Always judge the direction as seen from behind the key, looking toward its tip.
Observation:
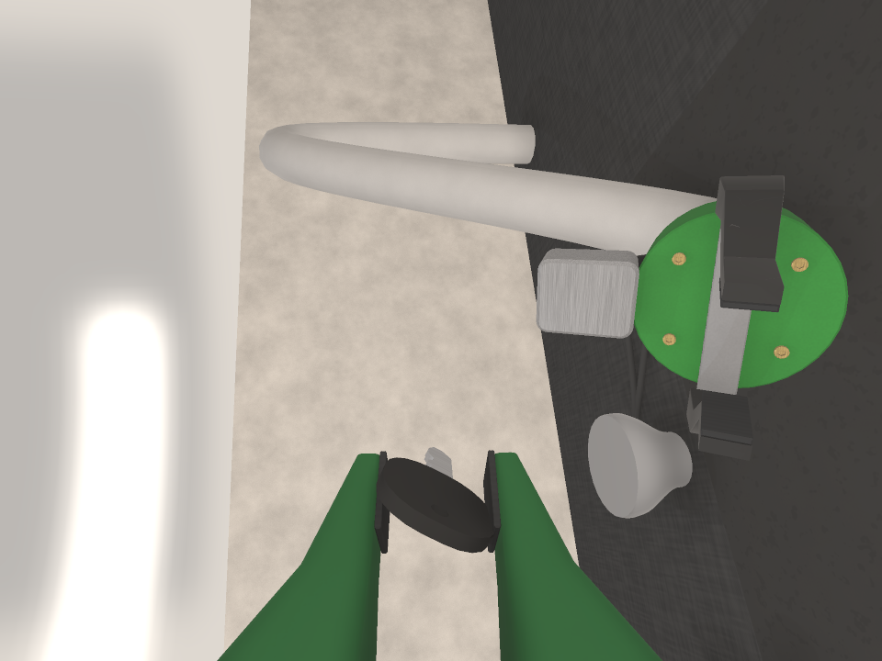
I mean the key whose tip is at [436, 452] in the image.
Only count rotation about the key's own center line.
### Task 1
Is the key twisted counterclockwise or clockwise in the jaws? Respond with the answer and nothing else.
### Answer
Clockwise
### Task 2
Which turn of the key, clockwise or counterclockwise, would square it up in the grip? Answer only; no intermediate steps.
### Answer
Counterclockwise
